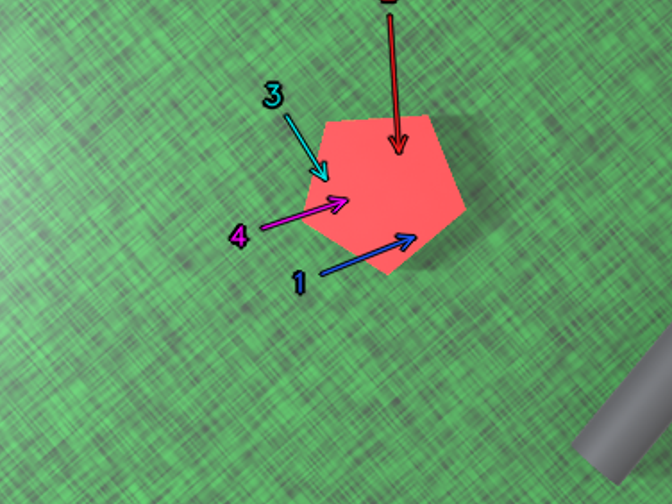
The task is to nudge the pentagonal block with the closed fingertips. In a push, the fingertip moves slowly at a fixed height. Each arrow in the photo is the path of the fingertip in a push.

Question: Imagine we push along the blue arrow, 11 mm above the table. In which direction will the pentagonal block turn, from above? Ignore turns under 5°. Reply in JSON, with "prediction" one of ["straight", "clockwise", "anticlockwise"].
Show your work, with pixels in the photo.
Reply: The push goes from (321, 274) to (413, 237).
In the photo, it goes mostly right.
The center of mass is at (380, 187).
The push's line passes below the center of mass.
Pushing right, below the center of mass, turns it counterclockwise.
Answer: {"prediction": "anticlockwise"}
